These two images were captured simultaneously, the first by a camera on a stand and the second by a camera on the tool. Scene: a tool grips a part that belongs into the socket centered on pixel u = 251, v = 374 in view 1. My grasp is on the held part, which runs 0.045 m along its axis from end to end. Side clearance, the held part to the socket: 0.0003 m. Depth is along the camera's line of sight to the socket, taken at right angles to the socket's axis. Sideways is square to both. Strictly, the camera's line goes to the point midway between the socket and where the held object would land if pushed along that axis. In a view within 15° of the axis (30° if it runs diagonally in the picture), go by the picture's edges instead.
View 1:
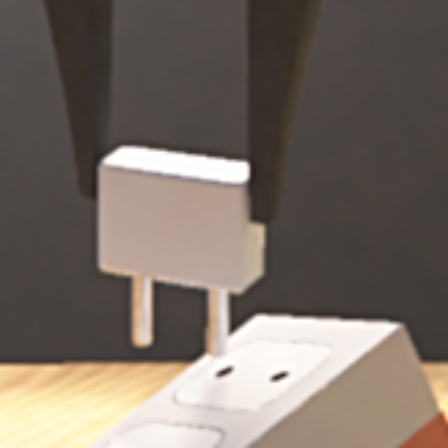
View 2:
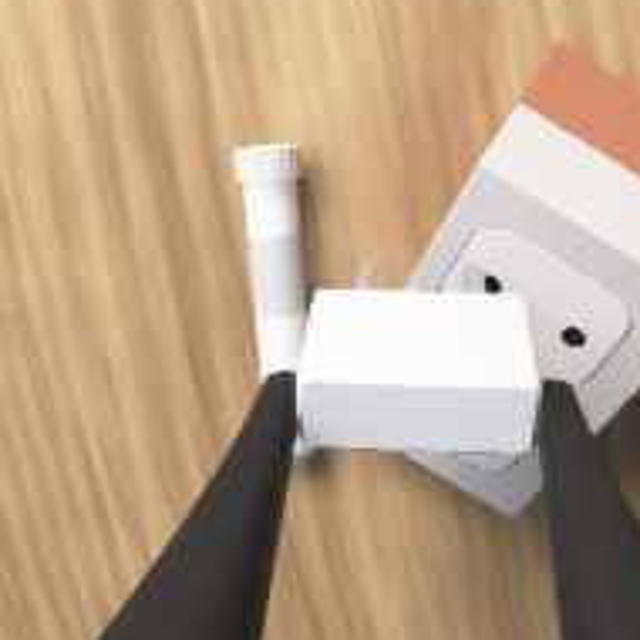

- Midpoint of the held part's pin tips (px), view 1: (179, 349)
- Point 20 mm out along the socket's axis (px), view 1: (216, 298)
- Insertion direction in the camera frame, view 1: [0.45, 0.85, 0.26]
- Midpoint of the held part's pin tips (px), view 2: (421, 271)
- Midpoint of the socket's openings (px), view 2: (531, 311)
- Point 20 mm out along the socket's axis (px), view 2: (497, 380)
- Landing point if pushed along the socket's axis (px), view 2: (433, 254)
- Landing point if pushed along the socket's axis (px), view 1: (189, 370)
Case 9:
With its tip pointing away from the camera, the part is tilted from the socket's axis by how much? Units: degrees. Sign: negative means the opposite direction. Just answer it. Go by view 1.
3
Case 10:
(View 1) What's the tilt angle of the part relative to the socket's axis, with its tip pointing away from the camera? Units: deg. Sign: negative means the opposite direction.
3
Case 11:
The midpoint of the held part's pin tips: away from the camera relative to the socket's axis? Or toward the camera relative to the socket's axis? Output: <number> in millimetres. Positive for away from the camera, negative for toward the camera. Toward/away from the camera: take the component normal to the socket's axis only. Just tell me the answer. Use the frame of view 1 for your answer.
17.7
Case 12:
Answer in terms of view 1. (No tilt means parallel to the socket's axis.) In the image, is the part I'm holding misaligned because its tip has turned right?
No
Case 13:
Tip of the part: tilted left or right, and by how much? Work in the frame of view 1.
Left by 23°
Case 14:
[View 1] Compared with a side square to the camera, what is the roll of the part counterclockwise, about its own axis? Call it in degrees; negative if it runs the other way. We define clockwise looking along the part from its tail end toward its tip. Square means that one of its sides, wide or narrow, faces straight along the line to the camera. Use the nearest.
-24
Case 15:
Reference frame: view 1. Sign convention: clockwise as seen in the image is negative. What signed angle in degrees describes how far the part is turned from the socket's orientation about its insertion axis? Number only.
24
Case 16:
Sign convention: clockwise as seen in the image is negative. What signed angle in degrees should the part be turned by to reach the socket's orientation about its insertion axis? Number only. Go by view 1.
-24
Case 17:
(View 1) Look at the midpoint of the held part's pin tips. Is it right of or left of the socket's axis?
Left
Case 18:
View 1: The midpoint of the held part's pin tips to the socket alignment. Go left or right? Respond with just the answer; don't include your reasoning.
Right
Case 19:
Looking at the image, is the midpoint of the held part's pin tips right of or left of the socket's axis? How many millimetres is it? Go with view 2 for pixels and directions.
Left, 21.6 mm
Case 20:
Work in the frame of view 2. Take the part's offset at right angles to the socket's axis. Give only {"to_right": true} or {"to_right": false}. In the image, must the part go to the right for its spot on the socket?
{"to_right": true}
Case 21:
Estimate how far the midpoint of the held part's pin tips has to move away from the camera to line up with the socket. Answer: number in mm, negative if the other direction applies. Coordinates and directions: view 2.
0.4
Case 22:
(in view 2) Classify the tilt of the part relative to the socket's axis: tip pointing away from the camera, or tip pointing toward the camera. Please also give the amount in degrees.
Away, 18°
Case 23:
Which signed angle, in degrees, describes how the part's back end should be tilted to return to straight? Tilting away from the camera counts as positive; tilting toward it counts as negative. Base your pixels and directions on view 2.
+18°
